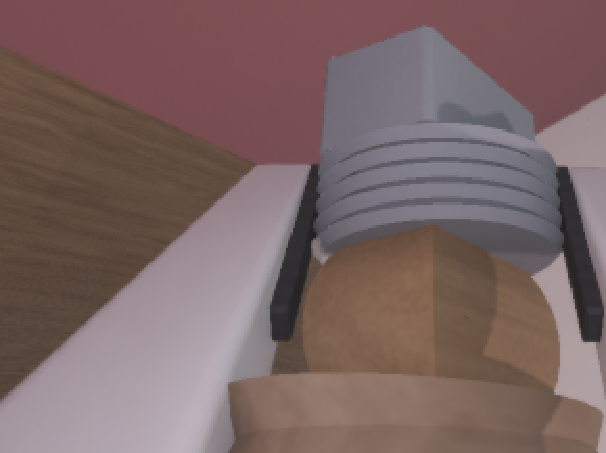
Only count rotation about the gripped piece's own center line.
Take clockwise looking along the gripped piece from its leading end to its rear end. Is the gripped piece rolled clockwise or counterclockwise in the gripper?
clockwise
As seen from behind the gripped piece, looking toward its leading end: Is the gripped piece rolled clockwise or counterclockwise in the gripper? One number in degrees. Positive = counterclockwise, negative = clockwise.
+32
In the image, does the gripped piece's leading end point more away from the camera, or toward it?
away
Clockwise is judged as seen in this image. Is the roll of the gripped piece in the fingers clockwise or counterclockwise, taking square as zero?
counterclockwise
